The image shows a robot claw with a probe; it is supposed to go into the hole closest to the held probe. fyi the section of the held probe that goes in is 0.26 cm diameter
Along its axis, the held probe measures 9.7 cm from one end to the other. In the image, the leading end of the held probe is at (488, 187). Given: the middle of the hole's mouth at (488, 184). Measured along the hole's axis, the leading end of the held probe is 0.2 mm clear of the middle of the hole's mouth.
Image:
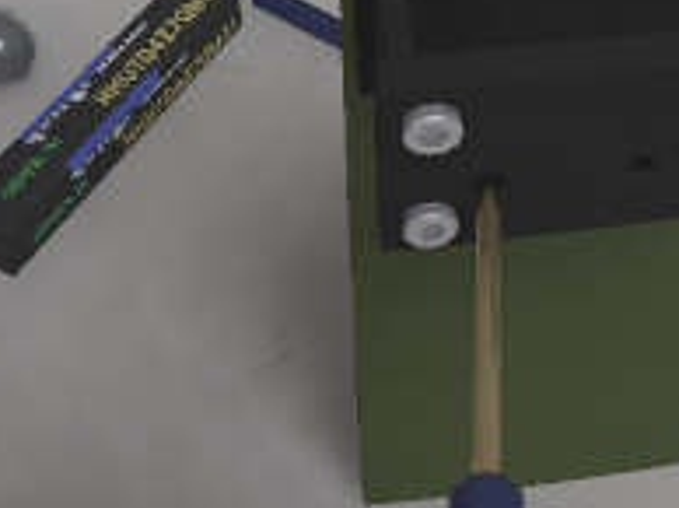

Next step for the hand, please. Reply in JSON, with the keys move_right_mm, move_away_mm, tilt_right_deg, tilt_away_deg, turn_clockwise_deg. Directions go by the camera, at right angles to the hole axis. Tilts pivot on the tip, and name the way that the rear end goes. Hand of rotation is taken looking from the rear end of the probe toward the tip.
{"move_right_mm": 0.1, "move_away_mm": -0.3, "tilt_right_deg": 10, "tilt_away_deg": -2, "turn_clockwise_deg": 0}
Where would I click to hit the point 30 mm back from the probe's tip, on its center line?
(486, 424)
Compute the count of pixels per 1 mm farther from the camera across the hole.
5.4
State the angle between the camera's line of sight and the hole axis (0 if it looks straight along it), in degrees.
52°
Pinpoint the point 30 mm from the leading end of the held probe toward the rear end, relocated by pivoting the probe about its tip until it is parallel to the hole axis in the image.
(538, 413)
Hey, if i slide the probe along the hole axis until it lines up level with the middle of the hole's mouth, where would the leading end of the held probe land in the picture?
(488, 186)
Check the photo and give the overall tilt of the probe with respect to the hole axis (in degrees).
10°
